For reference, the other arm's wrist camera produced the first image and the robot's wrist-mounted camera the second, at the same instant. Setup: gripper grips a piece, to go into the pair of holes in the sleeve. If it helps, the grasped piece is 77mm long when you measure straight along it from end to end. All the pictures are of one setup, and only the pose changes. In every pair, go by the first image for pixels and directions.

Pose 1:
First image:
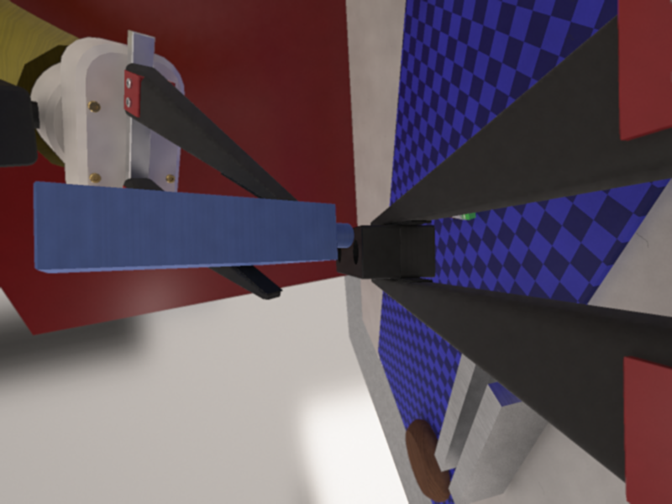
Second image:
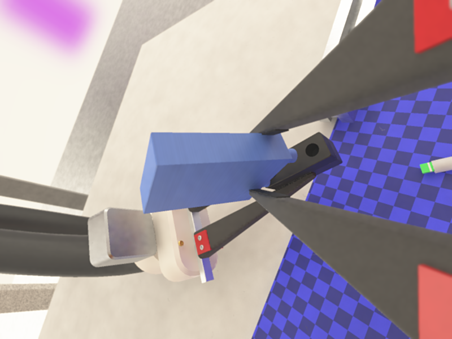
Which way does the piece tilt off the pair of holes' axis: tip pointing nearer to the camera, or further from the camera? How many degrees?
Further, 26 degrees

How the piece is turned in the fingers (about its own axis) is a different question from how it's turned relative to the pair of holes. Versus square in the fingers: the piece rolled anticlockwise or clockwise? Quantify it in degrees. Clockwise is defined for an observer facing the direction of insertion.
Anticlockwise, 31 degrees
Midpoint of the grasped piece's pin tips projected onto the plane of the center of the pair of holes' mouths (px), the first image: (349, 239)

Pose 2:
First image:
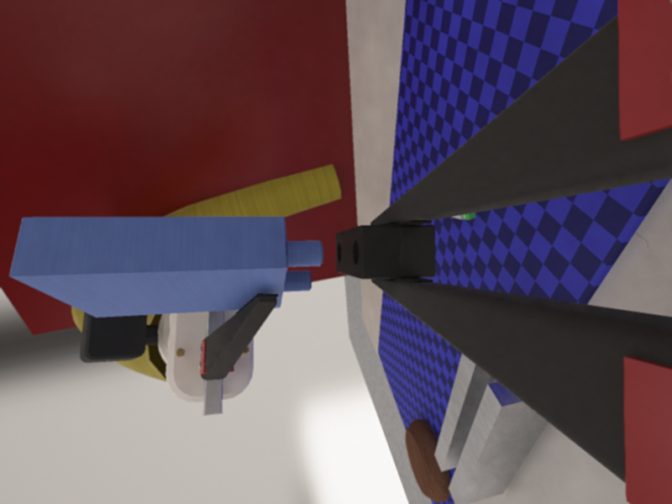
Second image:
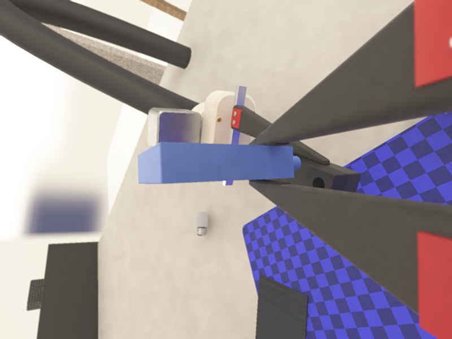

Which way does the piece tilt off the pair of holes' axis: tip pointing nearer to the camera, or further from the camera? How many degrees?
Further, 1 degree

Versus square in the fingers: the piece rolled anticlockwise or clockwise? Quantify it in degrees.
Anticlockwise, 3 degrees
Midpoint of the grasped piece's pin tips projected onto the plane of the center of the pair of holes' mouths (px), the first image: (350, 267)

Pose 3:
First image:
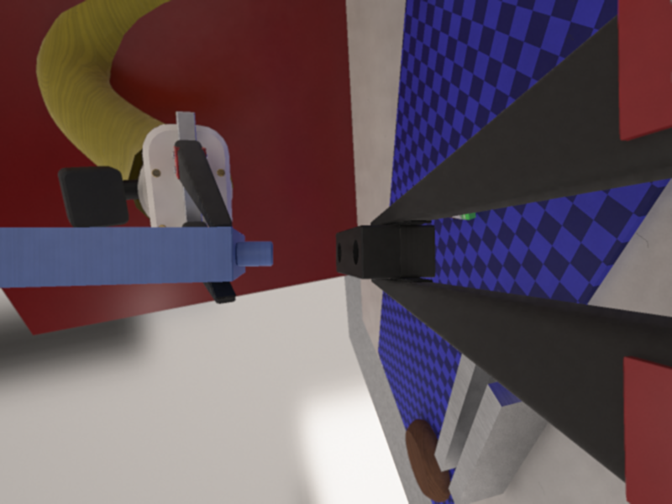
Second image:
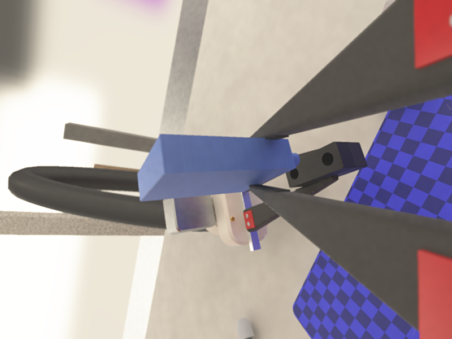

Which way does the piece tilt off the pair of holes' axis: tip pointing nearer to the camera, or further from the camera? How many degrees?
0 degrees

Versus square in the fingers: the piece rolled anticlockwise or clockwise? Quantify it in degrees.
Anticlockwise, 18 degrees
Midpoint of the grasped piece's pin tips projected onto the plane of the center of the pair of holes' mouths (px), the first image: (346, 252)
